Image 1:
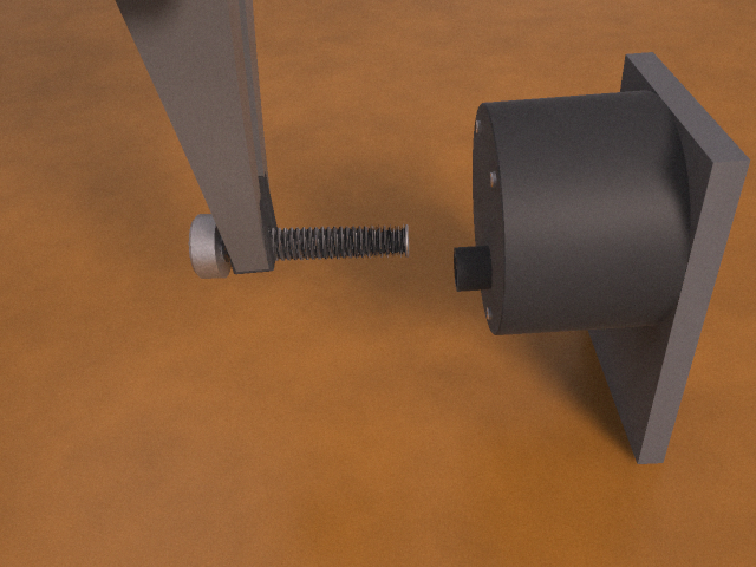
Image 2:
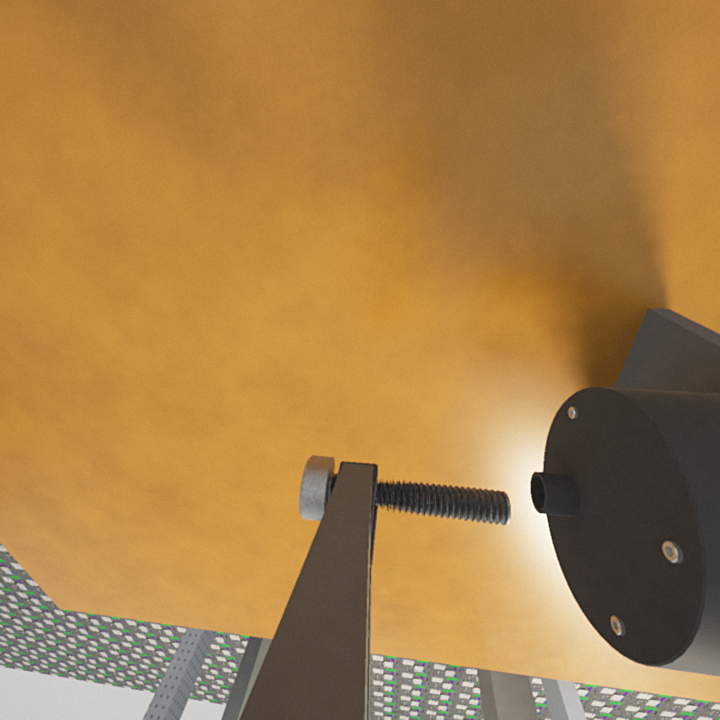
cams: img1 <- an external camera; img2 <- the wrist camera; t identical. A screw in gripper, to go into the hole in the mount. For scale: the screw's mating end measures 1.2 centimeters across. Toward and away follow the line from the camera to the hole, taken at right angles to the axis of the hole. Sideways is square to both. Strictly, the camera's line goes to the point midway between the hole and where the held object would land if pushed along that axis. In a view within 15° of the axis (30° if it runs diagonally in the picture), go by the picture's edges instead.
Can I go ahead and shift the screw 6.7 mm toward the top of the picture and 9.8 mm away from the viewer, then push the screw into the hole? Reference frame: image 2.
No. Swing the screw's back end 3 degrees away from the viewer, pivoting on its tip. Then make that move, and push it straight in.
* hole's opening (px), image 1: [455, 269]
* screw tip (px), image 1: [408, 240]
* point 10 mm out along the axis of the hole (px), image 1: [427, 271]
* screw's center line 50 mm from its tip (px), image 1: [266, 244]
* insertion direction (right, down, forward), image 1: [1.00, -0.07, -0.04]
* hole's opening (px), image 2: [537, 492]
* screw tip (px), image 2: [505, 507]
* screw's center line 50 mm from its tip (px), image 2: [369, 492]
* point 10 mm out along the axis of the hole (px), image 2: [511, 489]
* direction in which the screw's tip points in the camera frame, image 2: [0.99, 0.08, -0.07]
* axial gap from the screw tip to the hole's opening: 15.8 mm
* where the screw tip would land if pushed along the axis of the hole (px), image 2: [551, 512]
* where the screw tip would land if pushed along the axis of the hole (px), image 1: [454, 237]
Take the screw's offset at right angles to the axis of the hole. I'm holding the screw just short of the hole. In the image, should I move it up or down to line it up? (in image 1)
down
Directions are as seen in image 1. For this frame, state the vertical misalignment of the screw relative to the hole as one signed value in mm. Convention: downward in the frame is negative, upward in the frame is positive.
+11.1 mm
